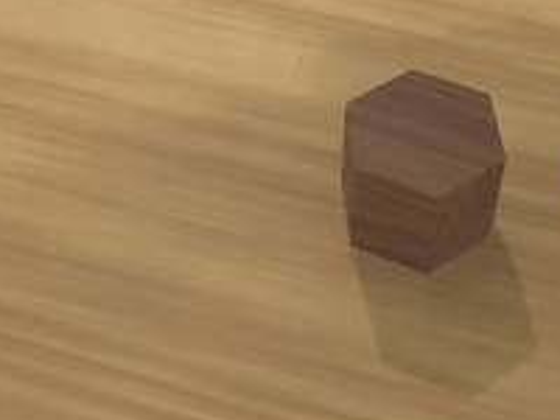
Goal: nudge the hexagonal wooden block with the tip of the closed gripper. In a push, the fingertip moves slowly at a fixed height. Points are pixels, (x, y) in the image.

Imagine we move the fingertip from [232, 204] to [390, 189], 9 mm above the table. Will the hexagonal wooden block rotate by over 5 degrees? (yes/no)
no
